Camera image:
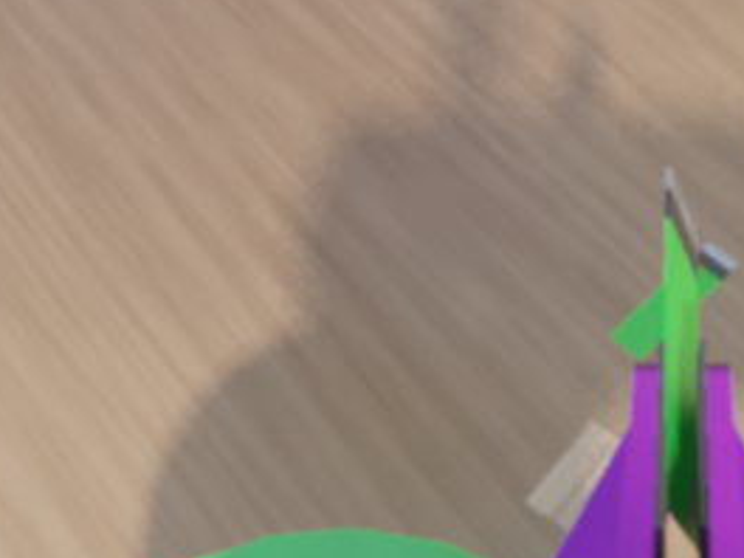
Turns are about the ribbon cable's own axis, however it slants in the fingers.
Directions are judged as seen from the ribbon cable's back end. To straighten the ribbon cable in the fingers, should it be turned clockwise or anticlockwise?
clockwise
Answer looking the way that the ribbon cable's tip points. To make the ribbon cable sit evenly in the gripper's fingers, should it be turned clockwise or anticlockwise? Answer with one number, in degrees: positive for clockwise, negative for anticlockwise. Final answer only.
16
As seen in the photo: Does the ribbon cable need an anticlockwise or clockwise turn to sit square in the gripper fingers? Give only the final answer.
clockwise
